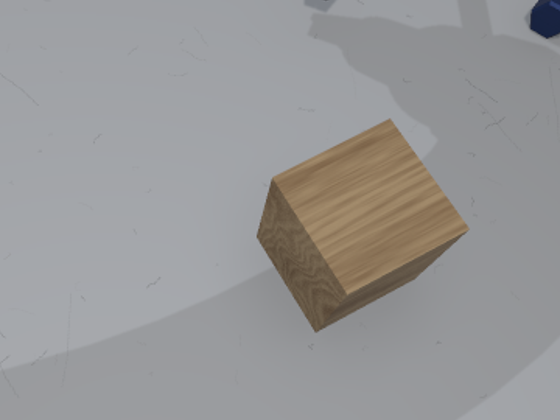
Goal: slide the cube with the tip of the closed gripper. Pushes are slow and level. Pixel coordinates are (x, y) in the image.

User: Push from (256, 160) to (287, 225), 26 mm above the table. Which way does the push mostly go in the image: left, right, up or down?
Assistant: down

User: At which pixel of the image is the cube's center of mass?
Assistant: (350, 233)

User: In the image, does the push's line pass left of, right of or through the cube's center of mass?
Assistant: Left of it

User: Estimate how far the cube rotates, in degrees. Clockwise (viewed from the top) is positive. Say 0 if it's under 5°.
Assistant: -22
